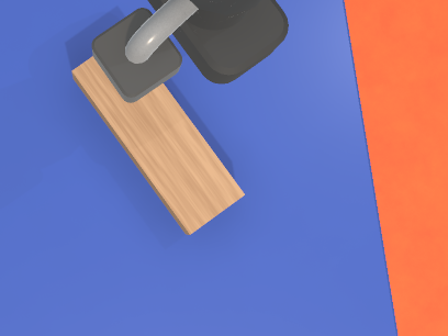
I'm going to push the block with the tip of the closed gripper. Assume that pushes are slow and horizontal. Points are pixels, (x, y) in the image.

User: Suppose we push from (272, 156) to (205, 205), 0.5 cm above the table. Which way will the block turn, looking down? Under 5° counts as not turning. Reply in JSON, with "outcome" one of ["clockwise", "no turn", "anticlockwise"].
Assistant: {"outcome": "clockwise"}
